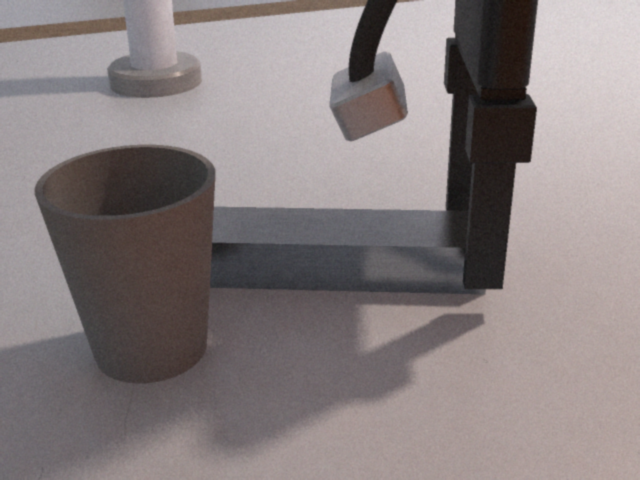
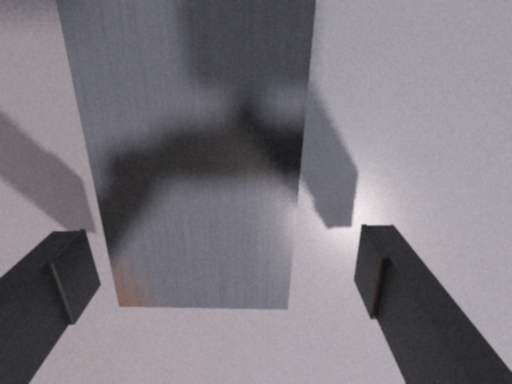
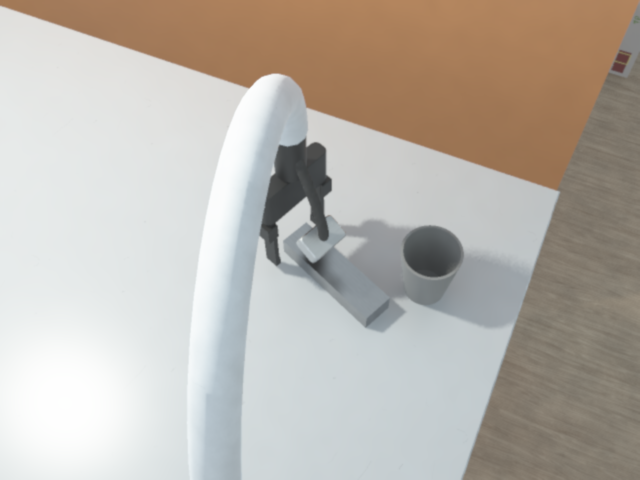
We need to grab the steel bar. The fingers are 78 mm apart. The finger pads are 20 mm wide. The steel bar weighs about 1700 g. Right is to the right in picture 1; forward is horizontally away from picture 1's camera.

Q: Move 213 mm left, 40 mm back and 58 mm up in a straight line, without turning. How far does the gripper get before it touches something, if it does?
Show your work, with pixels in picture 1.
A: Path of the gripper's tip: (471, 246) to (73, 193)
Height above the table: 16 mm to 74 mm
After 131 mm, a finger hits the cup at (214, 175).
Answer: About 131 mm
